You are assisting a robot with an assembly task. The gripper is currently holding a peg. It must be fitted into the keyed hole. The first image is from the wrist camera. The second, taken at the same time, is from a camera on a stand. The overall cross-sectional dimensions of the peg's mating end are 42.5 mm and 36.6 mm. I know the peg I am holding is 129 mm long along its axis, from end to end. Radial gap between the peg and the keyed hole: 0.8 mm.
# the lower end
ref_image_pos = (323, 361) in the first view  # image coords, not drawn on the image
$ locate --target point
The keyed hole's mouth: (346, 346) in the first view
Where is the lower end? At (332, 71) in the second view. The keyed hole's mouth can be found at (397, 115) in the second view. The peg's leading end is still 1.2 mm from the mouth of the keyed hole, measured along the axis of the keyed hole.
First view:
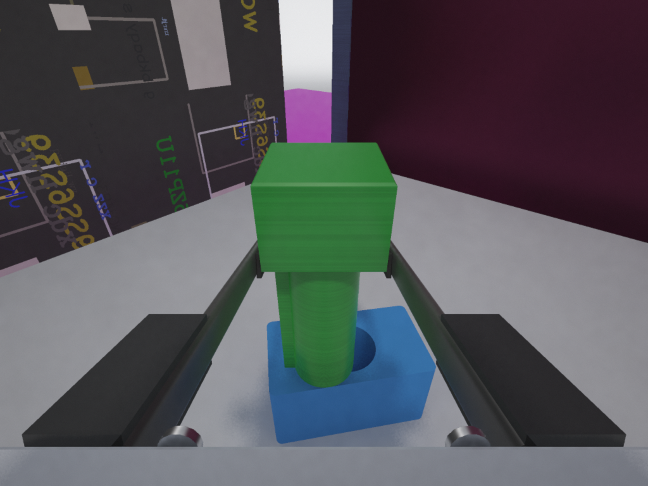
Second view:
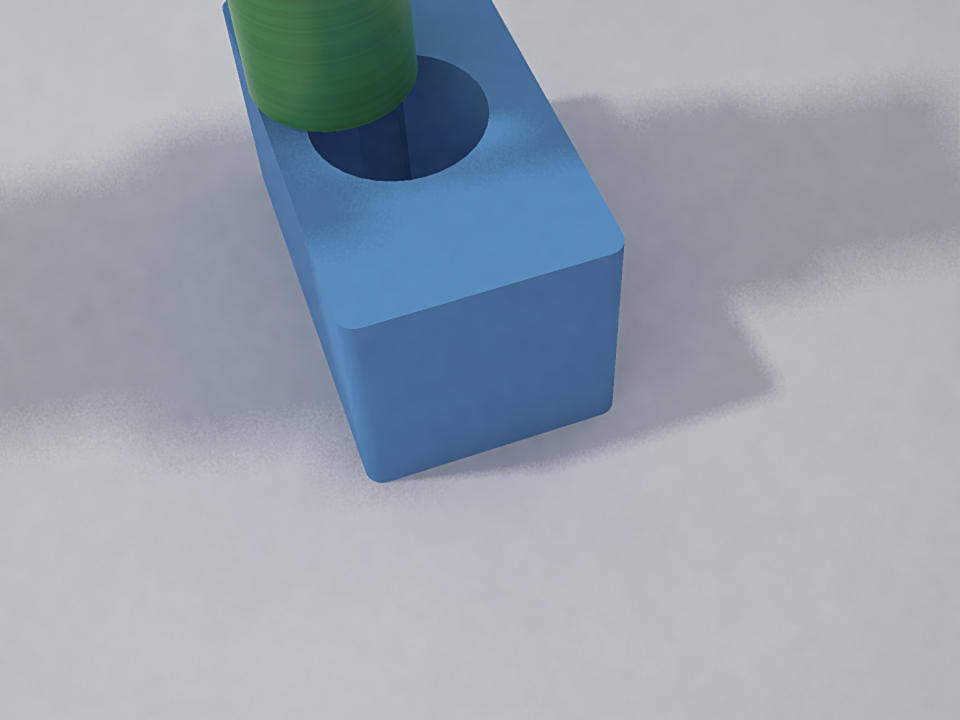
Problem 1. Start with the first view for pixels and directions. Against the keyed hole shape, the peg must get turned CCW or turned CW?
CCW

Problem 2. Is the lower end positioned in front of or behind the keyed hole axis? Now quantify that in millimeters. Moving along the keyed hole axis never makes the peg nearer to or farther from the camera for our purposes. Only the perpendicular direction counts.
12.9 mm in front
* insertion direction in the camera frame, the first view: [0.00, 0.84, 0.54]
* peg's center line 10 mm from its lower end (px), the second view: (326, 34)
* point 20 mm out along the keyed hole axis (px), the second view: (388, 39)
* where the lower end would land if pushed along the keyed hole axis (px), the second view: (333, 76)
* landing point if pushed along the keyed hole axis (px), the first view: (323, 362)

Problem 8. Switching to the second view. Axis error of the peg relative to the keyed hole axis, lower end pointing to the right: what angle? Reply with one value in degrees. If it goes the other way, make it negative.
0
